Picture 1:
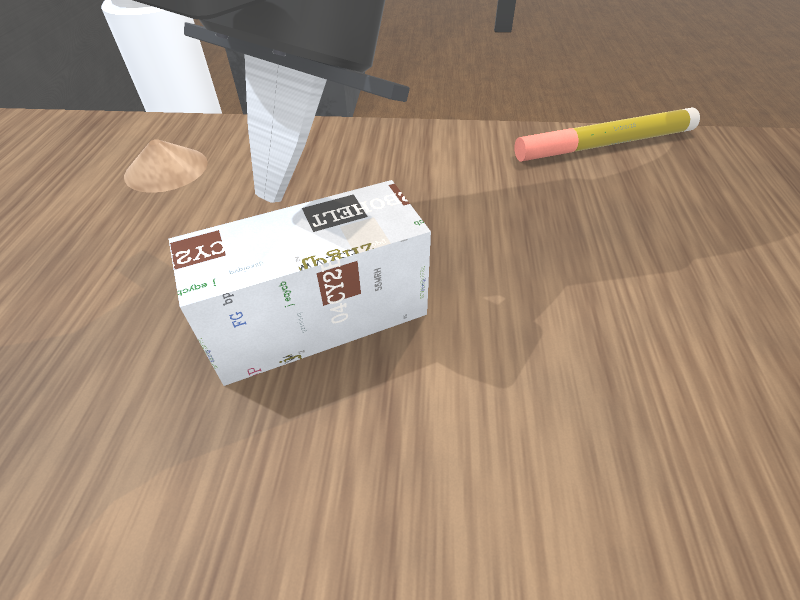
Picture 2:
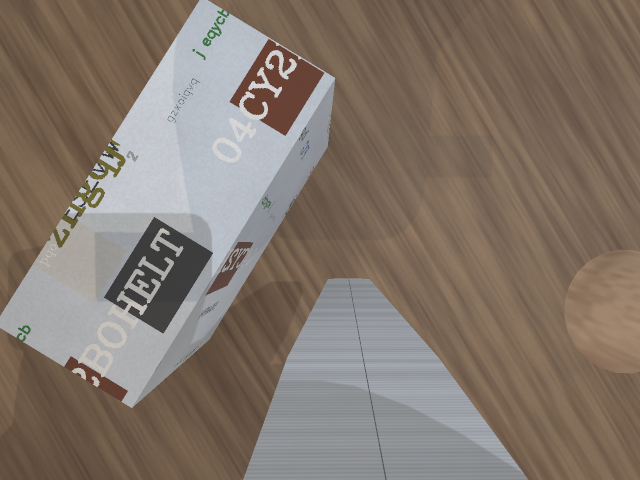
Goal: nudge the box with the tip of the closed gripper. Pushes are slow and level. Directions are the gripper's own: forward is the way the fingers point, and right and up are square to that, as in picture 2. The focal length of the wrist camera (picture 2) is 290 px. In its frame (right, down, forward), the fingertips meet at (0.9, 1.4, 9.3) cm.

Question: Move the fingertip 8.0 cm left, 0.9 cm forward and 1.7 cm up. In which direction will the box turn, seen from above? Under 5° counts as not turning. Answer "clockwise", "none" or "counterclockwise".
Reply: clockwise

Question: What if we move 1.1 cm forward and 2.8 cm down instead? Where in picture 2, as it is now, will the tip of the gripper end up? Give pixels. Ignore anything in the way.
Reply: (342, 327)

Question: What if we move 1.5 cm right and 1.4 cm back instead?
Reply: (408, 312)
